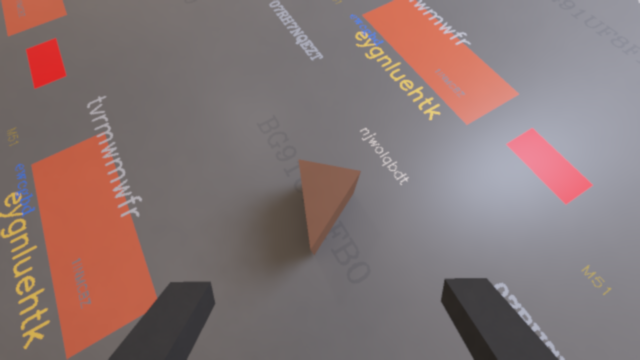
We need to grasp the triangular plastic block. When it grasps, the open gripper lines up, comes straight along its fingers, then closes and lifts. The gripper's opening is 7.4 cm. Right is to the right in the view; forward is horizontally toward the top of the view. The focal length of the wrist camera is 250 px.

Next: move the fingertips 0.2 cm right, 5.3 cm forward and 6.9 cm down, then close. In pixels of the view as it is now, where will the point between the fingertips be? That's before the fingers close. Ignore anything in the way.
(328, 195)

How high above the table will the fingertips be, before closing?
2.8 cm

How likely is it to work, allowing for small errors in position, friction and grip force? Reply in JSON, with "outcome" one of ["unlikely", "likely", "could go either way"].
{"outcome": "likely"}

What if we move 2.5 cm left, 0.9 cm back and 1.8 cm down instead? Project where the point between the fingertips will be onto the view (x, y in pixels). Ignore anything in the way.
(261, 310)

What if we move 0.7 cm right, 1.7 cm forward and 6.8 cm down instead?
(338, 252)

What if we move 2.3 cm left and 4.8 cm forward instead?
(268, 156)
